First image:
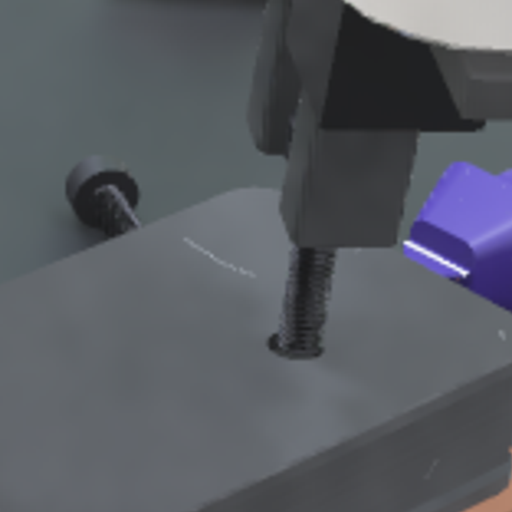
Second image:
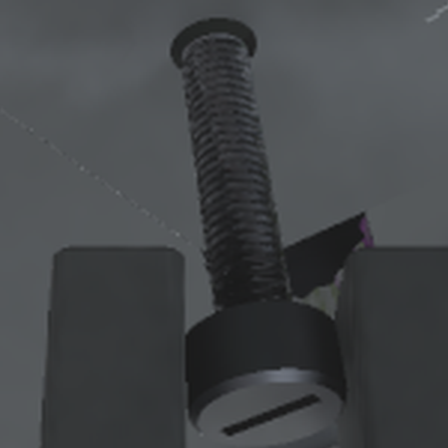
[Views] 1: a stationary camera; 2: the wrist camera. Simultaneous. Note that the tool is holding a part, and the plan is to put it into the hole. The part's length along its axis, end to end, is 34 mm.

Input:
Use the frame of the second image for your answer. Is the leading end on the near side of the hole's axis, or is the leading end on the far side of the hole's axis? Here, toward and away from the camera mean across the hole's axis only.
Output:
Far side
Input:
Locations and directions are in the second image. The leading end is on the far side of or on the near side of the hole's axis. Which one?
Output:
Far side
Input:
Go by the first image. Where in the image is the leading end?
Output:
(299, 344)
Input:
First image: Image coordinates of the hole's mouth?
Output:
(294, 345)
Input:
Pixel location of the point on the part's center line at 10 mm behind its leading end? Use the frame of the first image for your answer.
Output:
(309, 279)
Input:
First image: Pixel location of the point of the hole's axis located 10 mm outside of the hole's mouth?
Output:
(305, 280)
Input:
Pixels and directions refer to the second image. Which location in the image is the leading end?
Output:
(214, 54)
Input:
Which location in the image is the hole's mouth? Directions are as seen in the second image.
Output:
(213, 48)
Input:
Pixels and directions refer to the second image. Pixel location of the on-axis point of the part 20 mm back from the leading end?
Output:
(244, 250)
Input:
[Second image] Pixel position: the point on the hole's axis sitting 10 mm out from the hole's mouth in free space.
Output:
(228, 141)
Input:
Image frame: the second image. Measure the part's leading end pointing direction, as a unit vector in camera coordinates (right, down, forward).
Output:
[-0.10, -0.82, 0.57]
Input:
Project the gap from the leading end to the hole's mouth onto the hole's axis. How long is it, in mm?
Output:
0.2 mm
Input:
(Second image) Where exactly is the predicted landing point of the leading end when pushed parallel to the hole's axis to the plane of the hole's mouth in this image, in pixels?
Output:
(214, 53)
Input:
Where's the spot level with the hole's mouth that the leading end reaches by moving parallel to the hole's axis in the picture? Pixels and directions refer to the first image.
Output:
(299, 345)
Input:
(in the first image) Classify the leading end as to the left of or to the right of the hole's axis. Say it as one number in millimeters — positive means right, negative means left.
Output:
0.6
